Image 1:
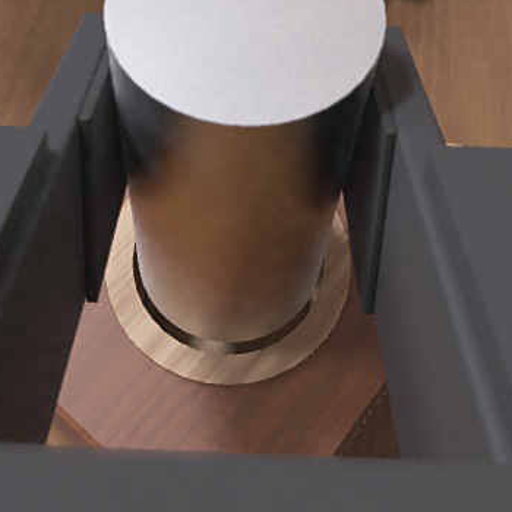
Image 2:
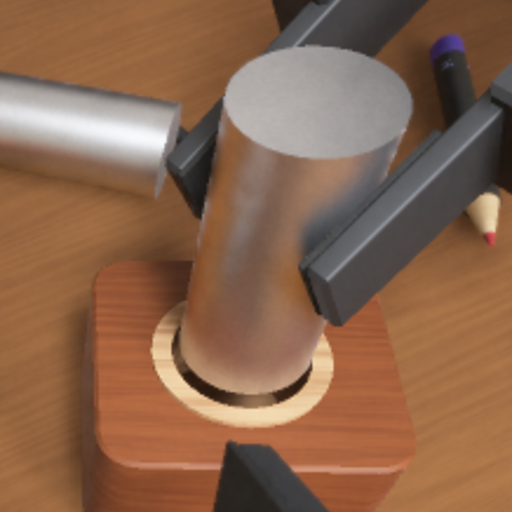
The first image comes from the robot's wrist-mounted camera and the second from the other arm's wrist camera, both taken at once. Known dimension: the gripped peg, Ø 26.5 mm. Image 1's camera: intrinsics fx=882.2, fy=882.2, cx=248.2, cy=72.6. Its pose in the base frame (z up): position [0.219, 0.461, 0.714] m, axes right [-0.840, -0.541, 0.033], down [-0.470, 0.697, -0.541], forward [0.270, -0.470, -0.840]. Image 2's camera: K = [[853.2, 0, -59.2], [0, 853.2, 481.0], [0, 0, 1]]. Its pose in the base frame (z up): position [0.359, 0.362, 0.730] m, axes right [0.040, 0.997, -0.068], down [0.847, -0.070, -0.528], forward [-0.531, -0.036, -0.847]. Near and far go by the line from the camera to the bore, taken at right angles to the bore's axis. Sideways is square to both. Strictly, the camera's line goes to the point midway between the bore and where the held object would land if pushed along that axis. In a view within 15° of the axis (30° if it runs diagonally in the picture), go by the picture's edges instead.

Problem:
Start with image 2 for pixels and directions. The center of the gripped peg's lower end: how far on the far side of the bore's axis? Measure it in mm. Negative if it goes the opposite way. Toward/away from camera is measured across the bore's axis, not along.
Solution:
+0.4
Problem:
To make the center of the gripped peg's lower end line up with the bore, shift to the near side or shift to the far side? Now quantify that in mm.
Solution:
0.4 mm to the near side
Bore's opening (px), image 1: [228, 258]
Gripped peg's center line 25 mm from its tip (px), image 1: [235, 168]
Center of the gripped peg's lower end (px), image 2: [245, 342]
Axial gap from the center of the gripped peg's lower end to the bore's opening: 3.1 mm
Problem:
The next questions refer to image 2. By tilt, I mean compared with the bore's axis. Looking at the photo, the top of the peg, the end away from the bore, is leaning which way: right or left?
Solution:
left
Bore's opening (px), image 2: [241, 353]
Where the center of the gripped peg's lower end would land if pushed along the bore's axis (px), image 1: [229, 260]
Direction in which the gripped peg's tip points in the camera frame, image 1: [-0.04, 0.58, 0.81]
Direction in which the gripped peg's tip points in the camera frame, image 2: [0.11, 0.51, 0.85]
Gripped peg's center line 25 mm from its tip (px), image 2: [271, 252]
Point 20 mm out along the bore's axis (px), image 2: [265, 284]
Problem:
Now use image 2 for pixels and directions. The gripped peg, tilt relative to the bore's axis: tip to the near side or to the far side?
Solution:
Far side
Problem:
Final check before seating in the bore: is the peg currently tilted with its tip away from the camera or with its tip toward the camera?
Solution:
It is tilted with its tip 2° away from the camera.
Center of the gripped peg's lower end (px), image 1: [229, 252]
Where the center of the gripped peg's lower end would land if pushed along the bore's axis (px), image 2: [241, 352]
